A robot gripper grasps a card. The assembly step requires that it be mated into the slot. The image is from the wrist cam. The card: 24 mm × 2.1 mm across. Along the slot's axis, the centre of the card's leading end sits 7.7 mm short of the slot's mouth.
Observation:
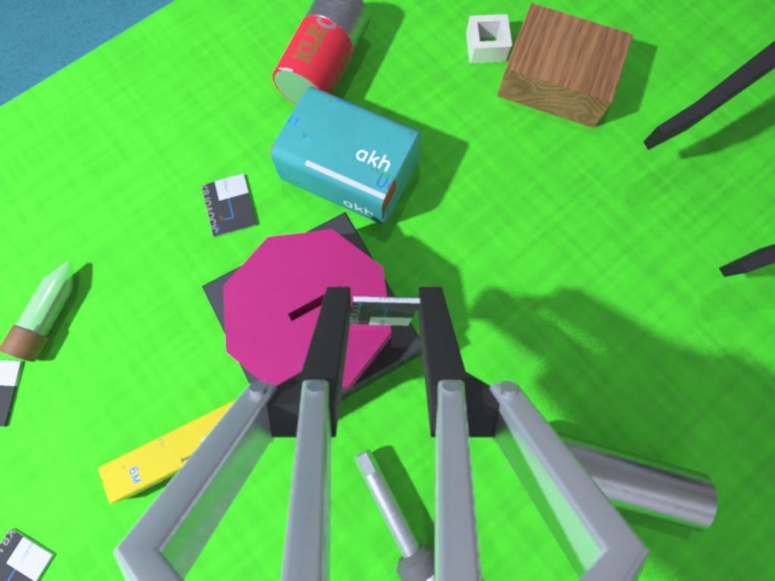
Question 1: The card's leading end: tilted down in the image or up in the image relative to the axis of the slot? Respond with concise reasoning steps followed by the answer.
Leading end at (379, 322)
30 mm back along its center line: (386, 301)
If it were straight, that would be at (377, 306)
The difference has a component of 4.9 px up in the image
At about 2.72 px/mm, that's 4.9 / 2.72 = 1.8 mm
Its rear end leans asin(1.8 / 30) = 3° that way, so its leading end points down in the image
Answer: Down
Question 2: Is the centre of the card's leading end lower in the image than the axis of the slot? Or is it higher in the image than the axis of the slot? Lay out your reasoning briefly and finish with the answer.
Leading end at (379, 322), slot at (316, 303)
Gap along the axis ≈ 7.7 mm
Pushed straight in, it lands at (379, 326)
Its miss has a component of 22.7 px down in the image
Scale that way ≈ 2.26 px/mm
Offset = 22.7 / 2.26 = 10.0 mm
Answer: Lower
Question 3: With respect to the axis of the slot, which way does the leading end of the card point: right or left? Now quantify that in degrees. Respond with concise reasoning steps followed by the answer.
Leading end at (379, 322)
30 mm back along its center line: (386, 301)
If it were straight, that would be at (377, 306)
The difference has a component of 8.3 px right
At about 2.8 px/mm, that's 8.3 / 2.8 = 3.0 mm
Its rear end leans asin(3.0 / 30) = 6° that way, so its leading end points left
Answer: Left, 6°
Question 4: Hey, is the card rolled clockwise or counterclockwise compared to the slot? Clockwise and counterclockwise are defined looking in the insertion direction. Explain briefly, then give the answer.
Across its leading end, its midline runs from (350, 322) to (407, 323)
Matched to the slot, that would run from (353, 336) to (404, 309)
So it's rolled about 30° clockwise
Answer: Clockwise
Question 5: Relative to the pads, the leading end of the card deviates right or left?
Left
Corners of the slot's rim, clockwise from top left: (287, 313), (340, 285), (344, 293), (291, 321)
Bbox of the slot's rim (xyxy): [287, 285, 344, 321]
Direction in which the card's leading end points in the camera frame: [-0.10, 0.31, 0.94]
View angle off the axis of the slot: 16°
